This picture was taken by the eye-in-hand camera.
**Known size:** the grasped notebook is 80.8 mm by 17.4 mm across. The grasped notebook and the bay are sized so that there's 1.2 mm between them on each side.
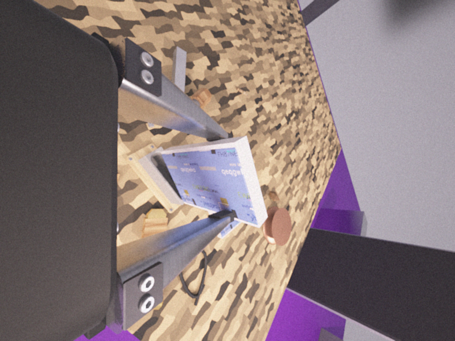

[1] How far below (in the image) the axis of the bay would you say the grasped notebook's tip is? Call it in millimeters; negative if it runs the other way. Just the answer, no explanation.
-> 2
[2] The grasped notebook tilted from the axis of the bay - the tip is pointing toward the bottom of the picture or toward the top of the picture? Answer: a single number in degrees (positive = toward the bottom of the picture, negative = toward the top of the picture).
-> -8
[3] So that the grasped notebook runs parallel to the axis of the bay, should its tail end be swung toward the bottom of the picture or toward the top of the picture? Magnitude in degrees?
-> 8° up
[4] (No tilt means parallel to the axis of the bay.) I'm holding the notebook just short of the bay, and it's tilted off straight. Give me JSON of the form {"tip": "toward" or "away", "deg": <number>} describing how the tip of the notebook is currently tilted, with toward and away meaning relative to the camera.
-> {"tip": "toward", "deg": 4}
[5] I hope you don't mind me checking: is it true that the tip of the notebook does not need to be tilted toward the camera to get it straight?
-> Yes
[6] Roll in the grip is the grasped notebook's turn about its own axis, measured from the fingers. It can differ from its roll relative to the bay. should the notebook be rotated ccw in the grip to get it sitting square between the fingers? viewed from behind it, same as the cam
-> no
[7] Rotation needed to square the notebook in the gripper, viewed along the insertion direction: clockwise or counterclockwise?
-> Clockwise
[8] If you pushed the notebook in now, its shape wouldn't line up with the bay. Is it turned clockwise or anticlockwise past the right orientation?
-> It's turned clockwise past it.
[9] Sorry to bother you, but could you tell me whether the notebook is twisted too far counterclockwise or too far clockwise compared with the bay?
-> Clockwise
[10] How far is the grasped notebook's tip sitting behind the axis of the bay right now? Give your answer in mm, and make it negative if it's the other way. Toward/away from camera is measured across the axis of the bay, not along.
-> -3
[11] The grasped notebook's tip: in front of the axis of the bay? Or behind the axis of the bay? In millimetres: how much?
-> 3 mm in front
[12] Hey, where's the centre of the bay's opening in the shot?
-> x=172, y=176
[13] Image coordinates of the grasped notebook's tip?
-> x=178, y=176
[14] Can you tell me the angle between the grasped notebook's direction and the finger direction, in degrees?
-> 76
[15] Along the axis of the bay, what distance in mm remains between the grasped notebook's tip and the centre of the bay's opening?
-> Hard to tell at this size: roughly 14 to 41 mm. A closer look would settle it.
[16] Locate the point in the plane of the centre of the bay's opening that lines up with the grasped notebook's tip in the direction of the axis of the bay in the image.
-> x=170, y=177
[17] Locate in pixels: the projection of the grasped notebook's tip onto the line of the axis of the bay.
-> x=180, y=174
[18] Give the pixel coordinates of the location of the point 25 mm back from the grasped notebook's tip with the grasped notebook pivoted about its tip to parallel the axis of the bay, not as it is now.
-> x=186, y=175
